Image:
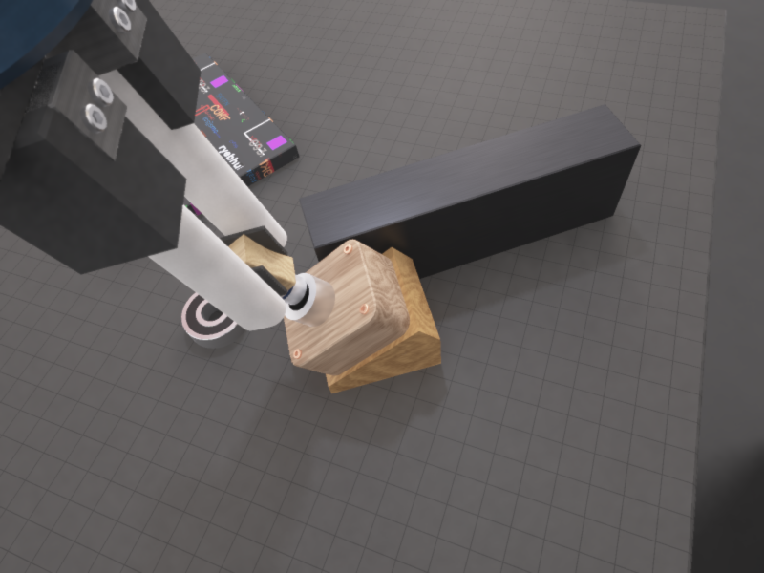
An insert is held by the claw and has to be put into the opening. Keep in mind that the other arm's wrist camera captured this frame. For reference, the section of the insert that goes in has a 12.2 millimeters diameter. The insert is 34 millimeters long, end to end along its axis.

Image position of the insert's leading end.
x=297, y=291

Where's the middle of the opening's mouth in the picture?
x=298, y=296

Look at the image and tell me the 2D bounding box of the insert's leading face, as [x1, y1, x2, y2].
[287, 278, 306, 304]

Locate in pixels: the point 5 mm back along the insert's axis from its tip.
x=287, y=287

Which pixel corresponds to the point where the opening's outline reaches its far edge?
x=289, y=292

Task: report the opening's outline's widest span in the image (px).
31

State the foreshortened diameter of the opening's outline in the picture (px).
19

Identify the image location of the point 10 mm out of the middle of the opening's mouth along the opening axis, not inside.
x=280, y=289

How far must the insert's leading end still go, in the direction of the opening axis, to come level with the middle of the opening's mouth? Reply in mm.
0.5 mm

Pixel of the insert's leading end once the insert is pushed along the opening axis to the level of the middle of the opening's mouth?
x=298, y=291

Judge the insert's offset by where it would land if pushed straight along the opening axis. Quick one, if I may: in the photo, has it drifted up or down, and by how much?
Up, 1.7 mm

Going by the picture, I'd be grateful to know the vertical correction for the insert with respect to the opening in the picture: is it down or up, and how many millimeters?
Down, 1.7 mm

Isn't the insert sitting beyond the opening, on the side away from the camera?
Yes

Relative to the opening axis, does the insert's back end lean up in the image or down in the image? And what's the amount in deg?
1° up
